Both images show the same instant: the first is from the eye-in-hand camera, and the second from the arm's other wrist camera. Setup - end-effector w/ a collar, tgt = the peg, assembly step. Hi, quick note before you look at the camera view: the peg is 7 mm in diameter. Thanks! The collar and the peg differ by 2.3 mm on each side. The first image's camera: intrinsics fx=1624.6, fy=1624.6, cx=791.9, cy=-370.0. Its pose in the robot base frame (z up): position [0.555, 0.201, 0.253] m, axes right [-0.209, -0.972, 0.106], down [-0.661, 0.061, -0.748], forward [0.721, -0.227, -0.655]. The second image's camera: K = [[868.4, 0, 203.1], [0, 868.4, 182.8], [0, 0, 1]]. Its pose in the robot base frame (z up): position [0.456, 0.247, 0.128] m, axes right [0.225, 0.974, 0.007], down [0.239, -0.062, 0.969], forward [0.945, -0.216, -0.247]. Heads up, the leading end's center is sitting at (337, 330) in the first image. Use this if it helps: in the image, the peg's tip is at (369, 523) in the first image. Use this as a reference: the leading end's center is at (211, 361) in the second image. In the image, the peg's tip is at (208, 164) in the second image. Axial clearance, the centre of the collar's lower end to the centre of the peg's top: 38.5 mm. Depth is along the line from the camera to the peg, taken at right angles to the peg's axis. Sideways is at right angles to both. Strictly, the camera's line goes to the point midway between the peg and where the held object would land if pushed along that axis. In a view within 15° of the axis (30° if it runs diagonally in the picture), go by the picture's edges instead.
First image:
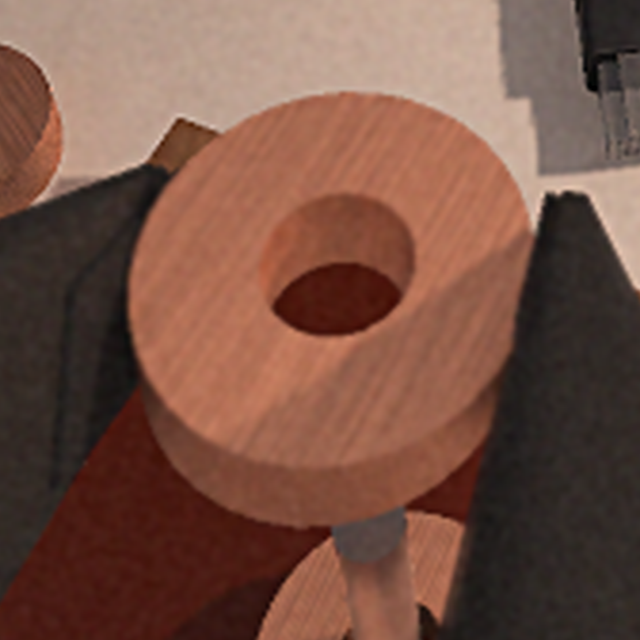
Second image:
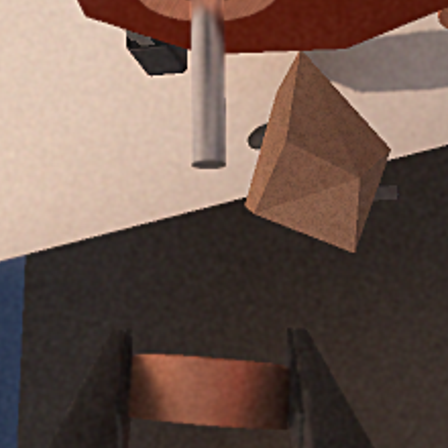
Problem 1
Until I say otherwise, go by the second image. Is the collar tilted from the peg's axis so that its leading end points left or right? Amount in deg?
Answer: Right, 5 degrees

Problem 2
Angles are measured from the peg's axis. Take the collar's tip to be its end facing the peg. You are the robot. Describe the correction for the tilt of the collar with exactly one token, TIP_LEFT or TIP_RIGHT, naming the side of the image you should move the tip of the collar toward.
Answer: TIP_LEFT

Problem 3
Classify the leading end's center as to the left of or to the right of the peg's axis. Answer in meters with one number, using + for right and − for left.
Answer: 0.000

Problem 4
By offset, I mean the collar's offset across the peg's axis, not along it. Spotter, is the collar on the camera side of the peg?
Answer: No

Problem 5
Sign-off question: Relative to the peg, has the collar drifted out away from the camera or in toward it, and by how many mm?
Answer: Out away from the camera, 1 mm
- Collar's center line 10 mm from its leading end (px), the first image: (338, 270)
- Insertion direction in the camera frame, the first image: [-0.11, 0.75, 0.65]
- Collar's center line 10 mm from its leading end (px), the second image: (207, 416)
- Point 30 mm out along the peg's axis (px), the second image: (210, 316)
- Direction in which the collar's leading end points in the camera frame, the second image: [0.08, -0.97, 0.24]
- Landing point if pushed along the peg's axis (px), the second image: (210, 165)
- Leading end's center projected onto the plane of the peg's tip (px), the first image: (367, 515)
